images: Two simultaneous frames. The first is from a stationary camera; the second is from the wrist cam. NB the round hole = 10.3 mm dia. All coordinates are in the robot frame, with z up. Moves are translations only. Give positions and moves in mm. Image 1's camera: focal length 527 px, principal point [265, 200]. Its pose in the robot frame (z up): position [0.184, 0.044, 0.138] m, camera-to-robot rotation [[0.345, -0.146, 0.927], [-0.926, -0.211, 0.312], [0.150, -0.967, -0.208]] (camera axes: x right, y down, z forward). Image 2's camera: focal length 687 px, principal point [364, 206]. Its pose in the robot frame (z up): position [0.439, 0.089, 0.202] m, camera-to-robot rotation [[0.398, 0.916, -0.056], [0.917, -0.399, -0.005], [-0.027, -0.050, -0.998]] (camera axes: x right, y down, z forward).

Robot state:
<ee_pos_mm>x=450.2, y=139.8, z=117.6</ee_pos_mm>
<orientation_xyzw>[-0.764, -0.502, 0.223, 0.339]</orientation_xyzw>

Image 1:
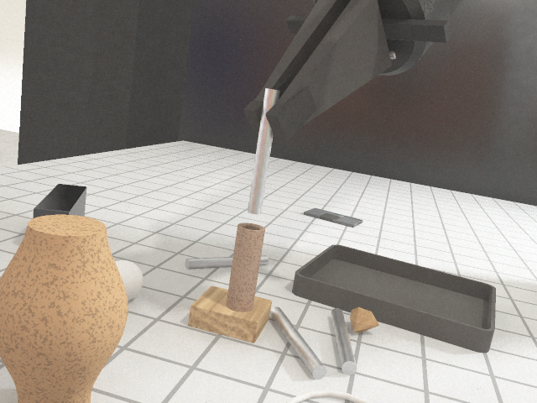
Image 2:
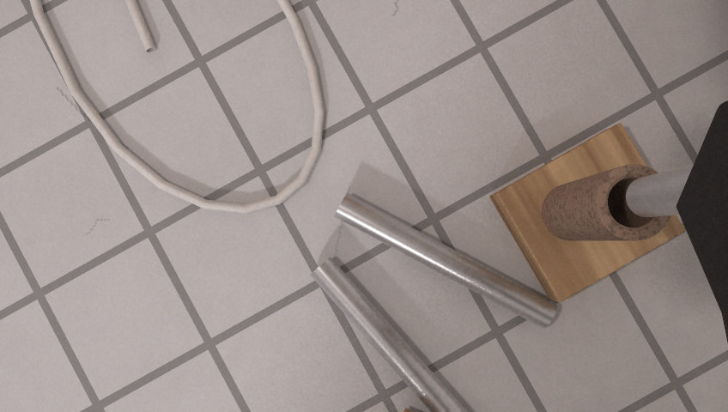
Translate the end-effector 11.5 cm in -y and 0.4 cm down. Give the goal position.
x=450.2, y=24.8, z=113.6
